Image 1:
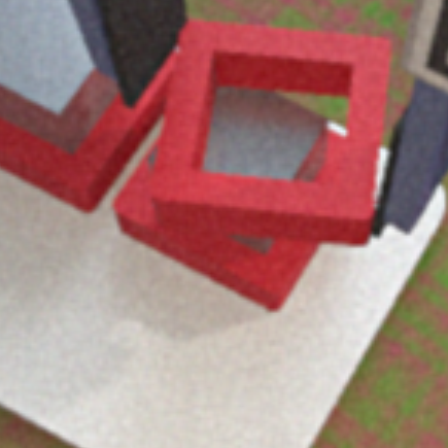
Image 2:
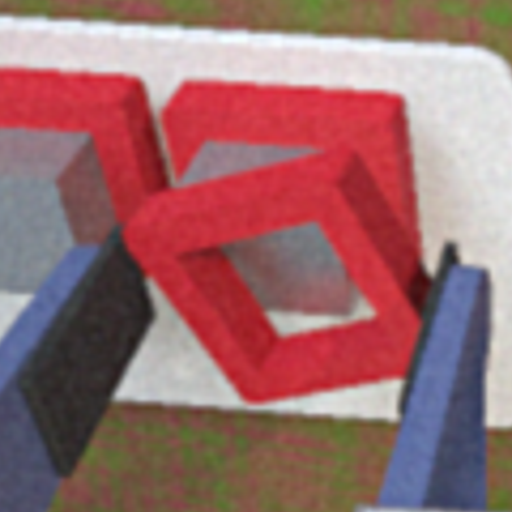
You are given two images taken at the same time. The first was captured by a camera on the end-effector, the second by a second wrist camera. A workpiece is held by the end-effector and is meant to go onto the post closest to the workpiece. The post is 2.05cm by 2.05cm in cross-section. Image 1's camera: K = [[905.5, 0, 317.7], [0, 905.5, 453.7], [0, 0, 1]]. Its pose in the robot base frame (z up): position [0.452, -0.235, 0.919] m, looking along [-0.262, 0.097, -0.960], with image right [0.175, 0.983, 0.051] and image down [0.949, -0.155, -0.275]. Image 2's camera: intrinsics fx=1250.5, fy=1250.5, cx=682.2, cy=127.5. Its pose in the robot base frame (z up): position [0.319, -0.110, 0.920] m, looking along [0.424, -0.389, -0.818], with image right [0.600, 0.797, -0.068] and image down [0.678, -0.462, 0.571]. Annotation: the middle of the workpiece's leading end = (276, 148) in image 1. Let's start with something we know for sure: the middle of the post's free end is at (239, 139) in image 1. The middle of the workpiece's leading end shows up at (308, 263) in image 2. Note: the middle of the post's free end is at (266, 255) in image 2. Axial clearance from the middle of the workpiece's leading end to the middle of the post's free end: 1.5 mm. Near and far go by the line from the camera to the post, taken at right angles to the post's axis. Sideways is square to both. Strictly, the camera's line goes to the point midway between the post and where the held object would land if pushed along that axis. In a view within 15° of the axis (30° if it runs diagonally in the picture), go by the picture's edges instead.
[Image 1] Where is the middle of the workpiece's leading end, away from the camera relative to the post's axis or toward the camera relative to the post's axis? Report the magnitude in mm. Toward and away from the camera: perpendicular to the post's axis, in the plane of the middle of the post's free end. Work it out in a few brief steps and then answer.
Image 1: leading end at (276, 148), post at (239, 139)
Image 2: leading end at (308, 263), post at (266, 255)
Let g be the gap along the axis, d the offset away from image 1's camera, and s the offset to the right in image 1
s ≈ 5.5 mm
In image 1 it looks -1.5 mm out along the axis: 0.58 g + 0.82 d - 0.03 s = -1.5
In image 2 it looks -1.3 mm out along the axis: 0.72 g - 0.35 d - 0.6 s = -1.3
Solving: g = 1.5 mm, d = -2.7 mm
So: toward, 2.7 mm
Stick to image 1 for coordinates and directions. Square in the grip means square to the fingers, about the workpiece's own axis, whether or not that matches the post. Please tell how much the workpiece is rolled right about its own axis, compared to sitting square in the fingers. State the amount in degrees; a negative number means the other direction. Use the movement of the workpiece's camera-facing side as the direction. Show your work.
Across its leading end, its midline runs from (173, 138) to (379, 158)
Square in the fingers, that would run from (187, 107) to (368, 191)
So it's rolled about 22° right
So: +22
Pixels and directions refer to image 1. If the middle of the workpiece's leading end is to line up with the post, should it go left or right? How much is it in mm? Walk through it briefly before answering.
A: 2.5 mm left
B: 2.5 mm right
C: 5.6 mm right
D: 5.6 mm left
Leading end at (276, 148), post at (239, 139)
Gap along the axis ≈ 1.5 mm
Pushed straight on, it lands at (276, 154)
Its miss has a component of 36.3 px right
Scale that way ≈ 6.54 px/mm
Offset = 36.3 / 6.54 = 5.6 mm
So: D
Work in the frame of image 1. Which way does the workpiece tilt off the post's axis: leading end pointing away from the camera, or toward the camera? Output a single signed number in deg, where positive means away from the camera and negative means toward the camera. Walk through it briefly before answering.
If it were straight, the workpiece would be seen about 35° from end-on
It's seen about 37° from end-on
Its back end leans 37 - 35 = 2° away from the camera, so its leading end points toward the camera
So: -2
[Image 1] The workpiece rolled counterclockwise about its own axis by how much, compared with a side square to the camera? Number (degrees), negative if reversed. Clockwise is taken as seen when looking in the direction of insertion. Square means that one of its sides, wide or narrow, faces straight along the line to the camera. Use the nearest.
-10
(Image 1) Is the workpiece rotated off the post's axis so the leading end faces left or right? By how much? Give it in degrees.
right, 3°
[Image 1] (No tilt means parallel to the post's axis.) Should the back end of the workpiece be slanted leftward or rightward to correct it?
It should be slanted rightward.
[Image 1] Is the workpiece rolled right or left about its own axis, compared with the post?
right
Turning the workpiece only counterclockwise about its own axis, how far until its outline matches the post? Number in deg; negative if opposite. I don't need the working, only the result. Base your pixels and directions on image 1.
-22
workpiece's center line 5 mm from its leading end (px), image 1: (274, 127)
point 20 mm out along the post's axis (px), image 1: (234, 47)
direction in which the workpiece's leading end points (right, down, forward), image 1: [0.00, 0.31, 0.95]
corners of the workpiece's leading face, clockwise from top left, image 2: (145, 194), (354, 141), (465, 329), (269, 368)
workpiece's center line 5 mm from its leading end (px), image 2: (293, 288)
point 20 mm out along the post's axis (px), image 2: (209, 366)
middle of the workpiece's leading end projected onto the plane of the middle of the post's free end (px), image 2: (311, 256)
